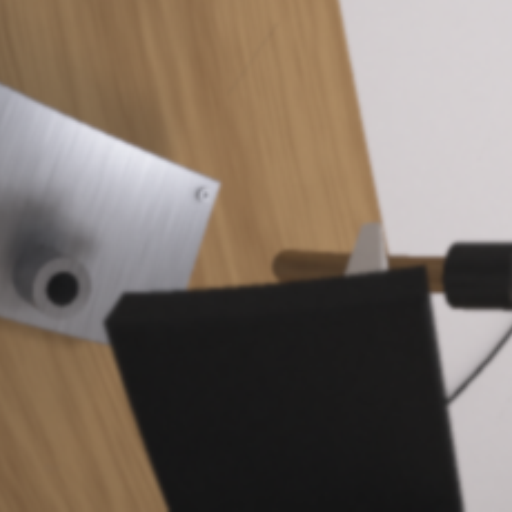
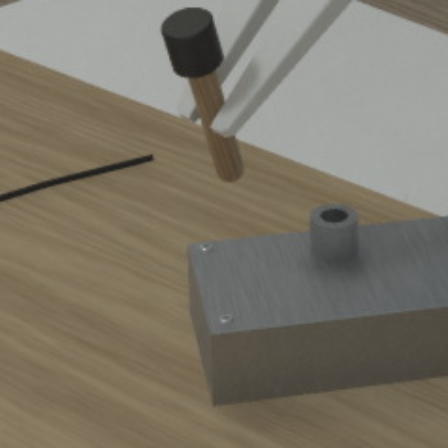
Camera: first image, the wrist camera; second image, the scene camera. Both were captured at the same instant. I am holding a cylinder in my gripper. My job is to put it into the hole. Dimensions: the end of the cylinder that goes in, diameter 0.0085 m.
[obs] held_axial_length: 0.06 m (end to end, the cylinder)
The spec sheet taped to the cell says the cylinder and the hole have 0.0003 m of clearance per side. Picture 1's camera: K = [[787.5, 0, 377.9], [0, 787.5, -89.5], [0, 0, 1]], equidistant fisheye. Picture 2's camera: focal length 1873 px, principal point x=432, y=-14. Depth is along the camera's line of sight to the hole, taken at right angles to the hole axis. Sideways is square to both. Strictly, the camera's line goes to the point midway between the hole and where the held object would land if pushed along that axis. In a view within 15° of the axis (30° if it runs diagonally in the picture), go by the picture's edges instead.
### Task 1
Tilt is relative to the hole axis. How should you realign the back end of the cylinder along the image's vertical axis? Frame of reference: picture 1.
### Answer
Tilt it down
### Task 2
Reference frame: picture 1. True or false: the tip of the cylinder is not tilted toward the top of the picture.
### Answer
True
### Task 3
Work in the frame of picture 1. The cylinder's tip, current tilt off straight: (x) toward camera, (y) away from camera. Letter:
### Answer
x
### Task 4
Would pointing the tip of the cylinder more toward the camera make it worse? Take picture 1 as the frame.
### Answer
Yes
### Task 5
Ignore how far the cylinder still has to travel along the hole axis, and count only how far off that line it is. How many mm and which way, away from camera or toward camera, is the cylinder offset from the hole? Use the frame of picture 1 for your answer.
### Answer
33.0 mm away from the camera.
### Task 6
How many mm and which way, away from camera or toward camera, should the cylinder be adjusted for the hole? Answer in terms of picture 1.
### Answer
33.0 mm toward the camera.
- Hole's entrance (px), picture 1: x=62, y=289
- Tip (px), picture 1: x=274, y=265
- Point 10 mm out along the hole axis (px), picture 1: x=82, y=300
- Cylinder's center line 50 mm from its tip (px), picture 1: x=476, y=276
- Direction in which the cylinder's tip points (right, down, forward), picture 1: [-0.91, 0.14, 0.39]
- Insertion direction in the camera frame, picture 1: [-0.76, 0.11, 0.64]
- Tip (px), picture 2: x=233, y=178
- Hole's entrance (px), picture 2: x=334, y=215
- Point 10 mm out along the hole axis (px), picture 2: x=334, y=188
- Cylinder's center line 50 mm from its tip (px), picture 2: x=194, y=49
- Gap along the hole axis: 29.3 mm
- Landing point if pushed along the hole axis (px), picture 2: x=235, y=263
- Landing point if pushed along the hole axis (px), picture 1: x=200, y=241
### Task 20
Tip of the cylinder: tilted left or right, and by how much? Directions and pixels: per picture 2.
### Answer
Right by 11°
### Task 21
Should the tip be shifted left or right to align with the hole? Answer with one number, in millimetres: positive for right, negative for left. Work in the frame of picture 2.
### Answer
+31.3
